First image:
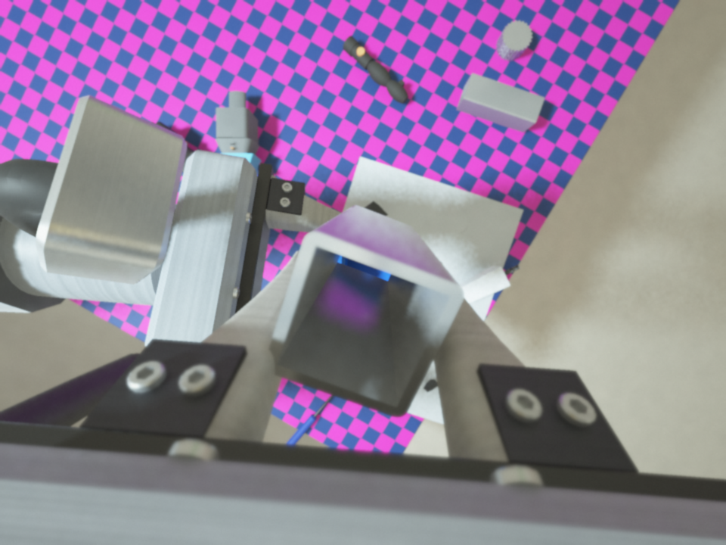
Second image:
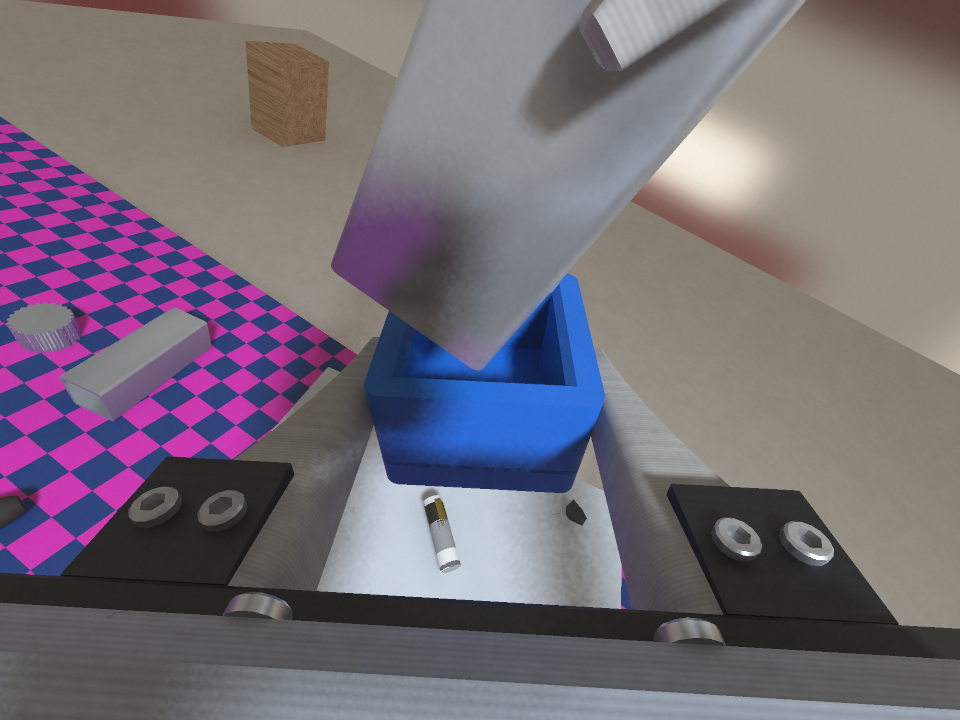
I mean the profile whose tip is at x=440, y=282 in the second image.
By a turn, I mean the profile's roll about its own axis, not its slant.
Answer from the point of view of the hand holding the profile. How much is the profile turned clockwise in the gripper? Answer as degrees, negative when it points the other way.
17
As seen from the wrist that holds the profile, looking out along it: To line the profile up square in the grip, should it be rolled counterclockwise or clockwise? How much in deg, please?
Counterclockwise, 17°
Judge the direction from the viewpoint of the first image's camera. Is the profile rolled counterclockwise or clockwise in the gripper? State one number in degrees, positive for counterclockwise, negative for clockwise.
-17
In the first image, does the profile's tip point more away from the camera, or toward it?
Away
